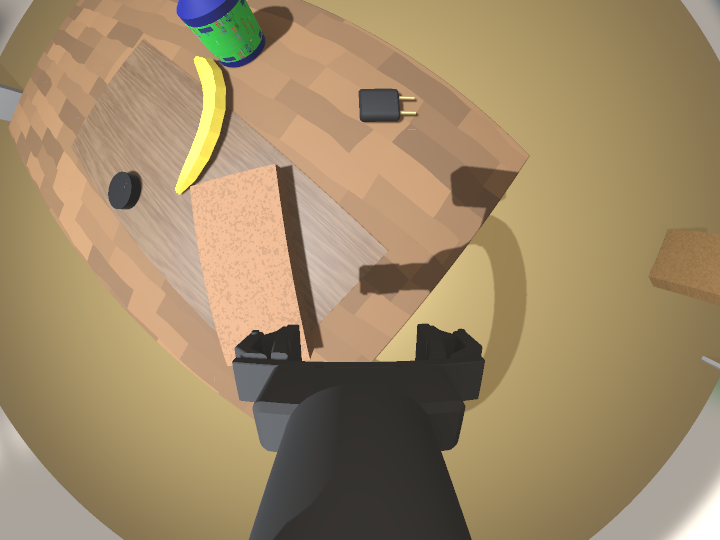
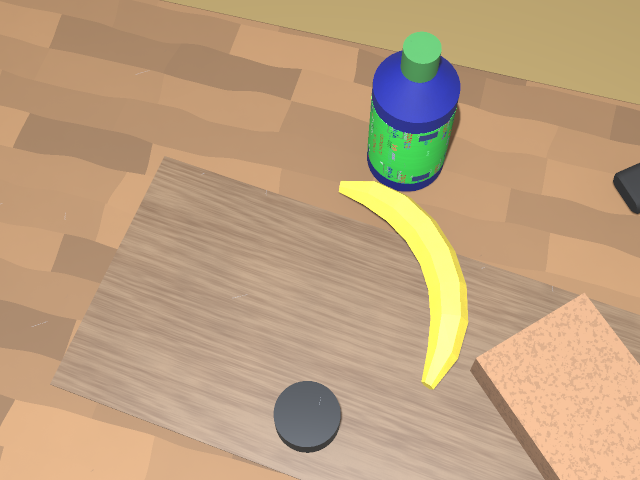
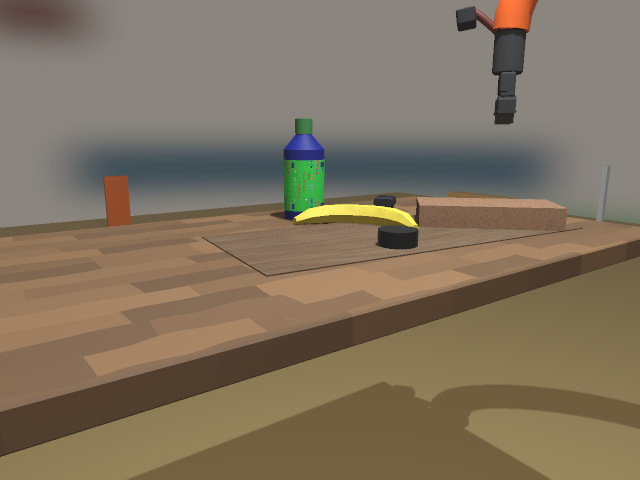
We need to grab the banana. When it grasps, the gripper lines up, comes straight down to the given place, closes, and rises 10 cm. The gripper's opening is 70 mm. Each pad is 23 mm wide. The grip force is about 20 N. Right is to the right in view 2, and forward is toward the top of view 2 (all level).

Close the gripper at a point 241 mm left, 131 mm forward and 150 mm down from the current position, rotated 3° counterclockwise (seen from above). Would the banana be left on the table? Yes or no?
No
